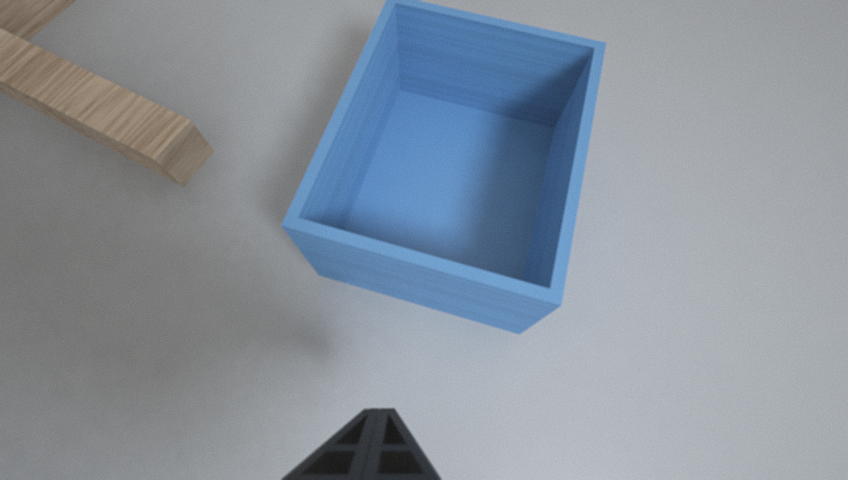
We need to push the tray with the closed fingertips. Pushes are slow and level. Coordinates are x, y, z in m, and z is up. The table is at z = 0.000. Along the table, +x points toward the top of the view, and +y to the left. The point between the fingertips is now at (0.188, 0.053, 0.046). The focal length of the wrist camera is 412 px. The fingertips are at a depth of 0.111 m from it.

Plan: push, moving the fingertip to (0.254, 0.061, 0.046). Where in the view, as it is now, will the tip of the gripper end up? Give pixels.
(363, 211)

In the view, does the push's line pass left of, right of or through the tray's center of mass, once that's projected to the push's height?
Left of it

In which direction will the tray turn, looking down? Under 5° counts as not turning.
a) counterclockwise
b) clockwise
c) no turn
b

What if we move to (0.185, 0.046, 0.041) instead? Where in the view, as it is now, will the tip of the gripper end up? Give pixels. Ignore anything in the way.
(407, 440)

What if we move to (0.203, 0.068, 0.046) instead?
(329, 371)

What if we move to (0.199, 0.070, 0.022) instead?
(338, 389)

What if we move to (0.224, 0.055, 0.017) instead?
(387, 319)

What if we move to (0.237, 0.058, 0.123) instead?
(315, 79)

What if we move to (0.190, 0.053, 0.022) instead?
(386, 419)
